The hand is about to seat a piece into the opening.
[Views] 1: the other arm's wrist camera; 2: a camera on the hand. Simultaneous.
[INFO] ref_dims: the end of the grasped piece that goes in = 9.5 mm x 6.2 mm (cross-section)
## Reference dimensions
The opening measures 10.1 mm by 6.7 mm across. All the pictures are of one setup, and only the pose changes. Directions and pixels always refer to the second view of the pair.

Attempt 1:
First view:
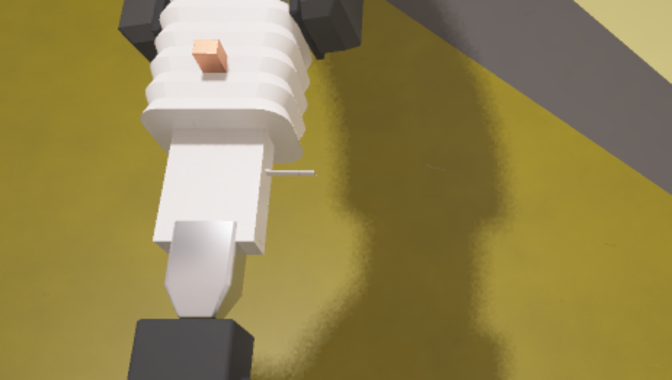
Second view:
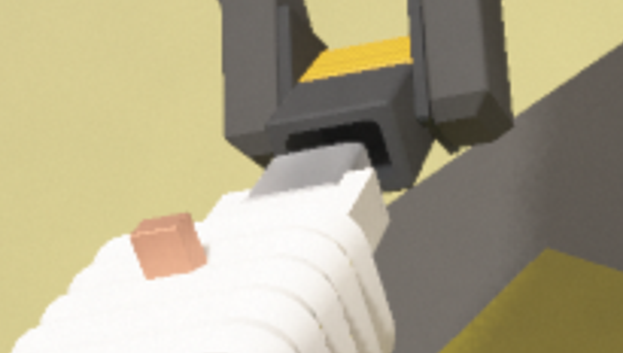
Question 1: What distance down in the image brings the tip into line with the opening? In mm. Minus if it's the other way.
0
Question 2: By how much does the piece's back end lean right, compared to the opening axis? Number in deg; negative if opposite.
0
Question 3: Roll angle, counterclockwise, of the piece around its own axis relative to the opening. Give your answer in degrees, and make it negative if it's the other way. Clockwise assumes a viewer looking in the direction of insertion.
0
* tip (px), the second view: (336, 161)
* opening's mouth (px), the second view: (339, 156)

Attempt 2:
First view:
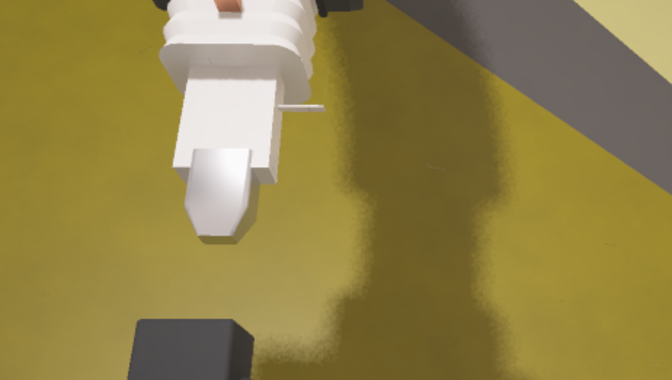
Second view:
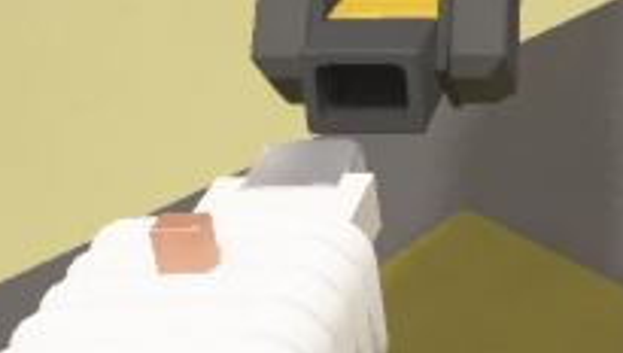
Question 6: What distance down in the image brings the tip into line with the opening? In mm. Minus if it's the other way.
-1
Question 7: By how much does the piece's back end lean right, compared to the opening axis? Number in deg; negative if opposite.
1
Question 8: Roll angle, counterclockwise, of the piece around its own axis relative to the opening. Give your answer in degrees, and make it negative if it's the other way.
1
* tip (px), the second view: (327, 154)
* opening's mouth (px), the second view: (362, 93)

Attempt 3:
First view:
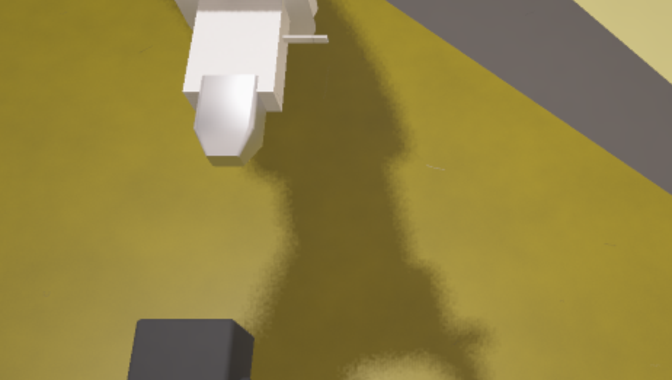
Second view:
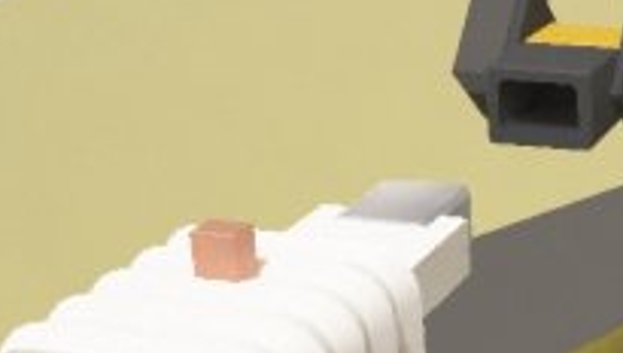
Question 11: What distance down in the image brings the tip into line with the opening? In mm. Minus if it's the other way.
-1
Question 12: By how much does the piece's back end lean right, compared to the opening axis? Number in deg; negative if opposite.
0
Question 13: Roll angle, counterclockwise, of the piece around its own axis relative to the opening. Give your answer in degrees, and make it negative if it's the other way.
0
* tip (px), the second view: (444, 198)
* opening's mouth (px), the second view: (537, 108)

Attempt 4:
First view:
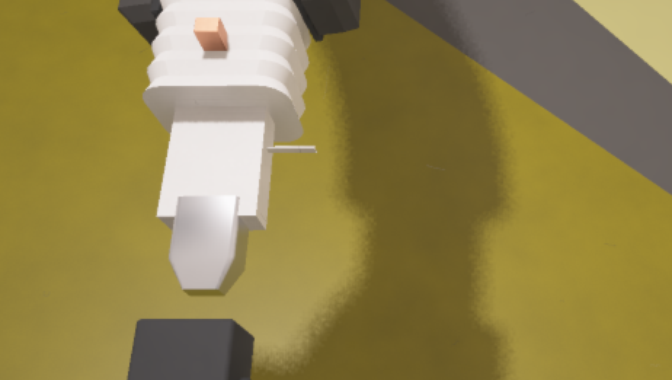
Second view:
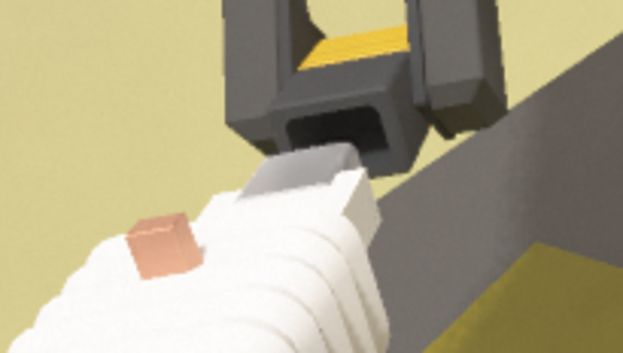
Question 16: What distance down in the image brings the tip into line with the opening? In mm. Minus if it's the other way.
0
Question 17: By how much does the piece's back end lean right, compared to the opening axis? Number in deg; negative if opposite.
0
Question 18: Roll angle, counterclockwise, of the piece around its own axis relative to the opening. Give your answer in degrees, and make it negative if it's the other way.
0
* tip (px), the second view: (326, 161)
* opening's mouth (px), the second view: (338, 141)

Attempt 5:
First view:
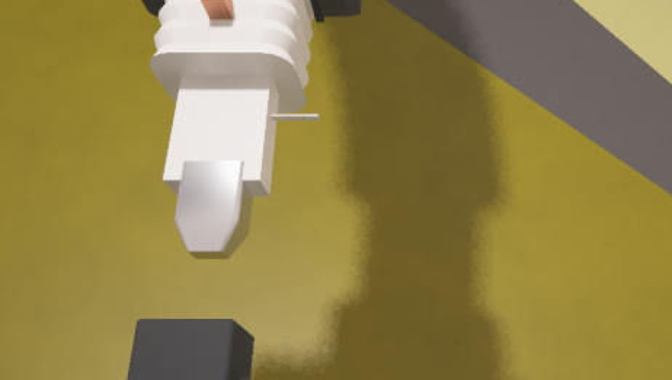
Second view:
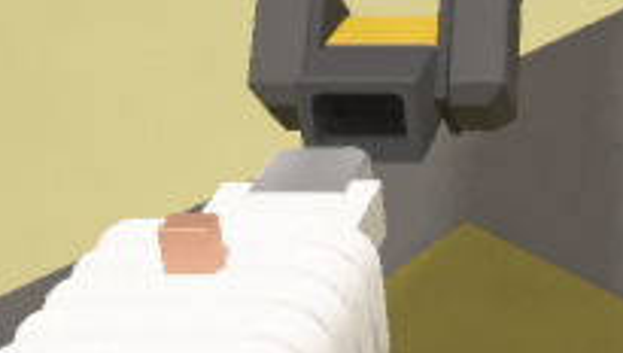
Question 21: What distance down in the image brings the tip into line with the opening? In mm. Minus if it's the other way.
0
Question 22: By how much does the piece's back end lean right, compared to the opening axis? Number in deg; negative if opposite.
0
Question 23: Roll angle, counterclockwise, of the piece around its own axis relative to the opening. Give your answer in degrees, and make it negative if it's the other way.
0
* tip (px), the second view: (334, 162)
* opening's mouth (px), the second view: (359, 122)

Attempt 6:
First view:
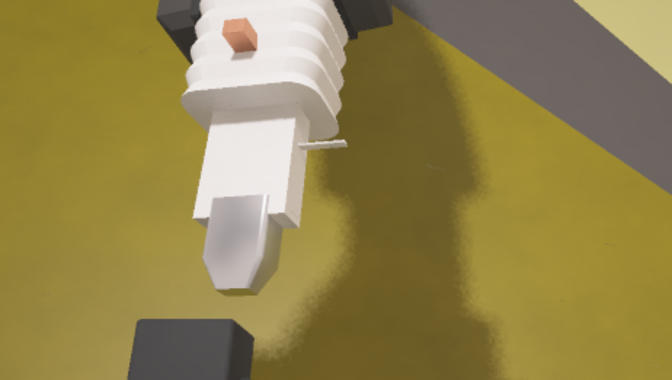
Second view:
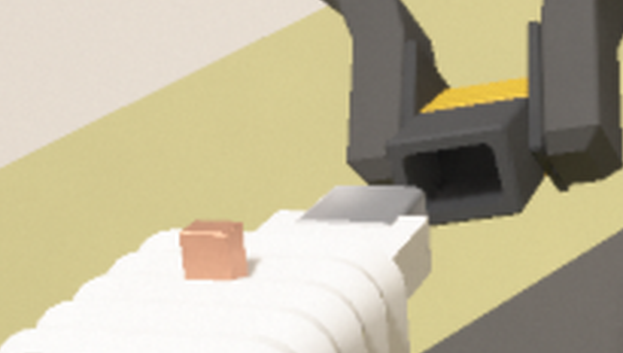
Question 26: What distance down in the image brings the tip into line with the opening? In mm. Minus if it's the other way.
-1
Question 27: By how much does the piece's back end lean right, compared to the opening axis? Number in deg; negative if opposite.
-1
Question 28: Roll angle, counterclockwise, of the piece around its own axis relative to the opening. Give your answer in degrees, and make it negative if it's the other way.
-10
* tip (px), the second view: (394, 201)
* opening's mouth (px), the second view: (452, 179)
